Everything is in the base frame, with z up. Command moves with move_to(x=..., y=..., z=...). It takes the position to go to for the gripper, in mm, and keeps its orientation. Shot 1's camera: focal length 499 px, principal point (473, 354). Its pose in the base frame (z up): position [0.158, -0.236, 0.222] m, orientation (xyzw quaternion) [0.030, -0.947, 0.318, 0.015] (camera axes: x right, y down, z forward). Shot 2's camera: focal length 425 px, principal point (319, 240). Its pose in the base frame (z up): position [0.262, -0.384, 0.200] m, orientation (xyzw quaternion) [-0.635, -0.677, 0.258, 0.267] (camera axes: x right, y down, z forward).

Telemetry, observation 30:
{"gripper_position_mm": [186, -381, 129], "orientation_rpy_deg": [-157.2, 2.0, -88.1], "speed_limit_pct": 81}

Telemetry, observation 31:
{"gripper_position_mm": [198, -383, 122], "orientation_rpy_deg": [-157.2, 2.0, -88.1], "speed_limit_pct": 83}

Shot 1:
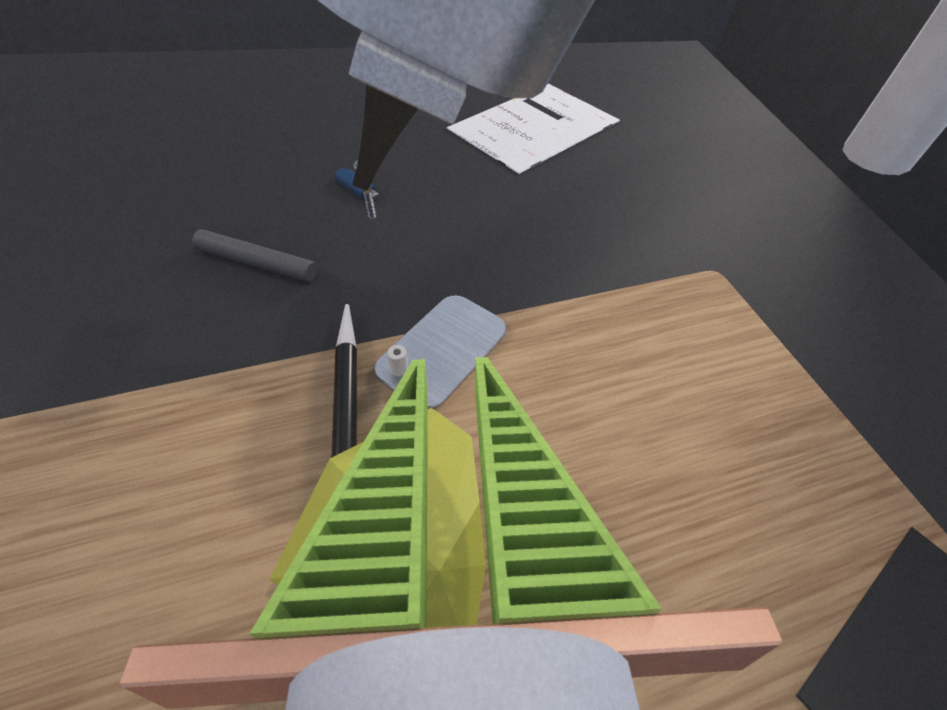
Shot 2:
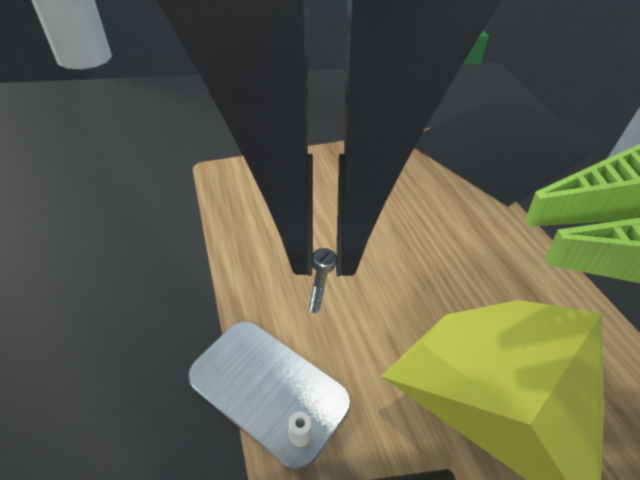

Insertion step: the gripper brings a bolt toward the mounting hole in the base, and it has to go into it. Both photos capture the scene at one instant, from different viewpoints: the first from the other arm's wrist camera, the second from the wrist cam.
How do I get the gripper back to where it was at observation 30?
move_to(x=186, y=-381, z=129)
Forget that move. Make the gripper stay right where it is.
move_to(x=198, y=-383, z=122)
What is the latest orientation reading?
[-157.2, 2.0, -88.1]
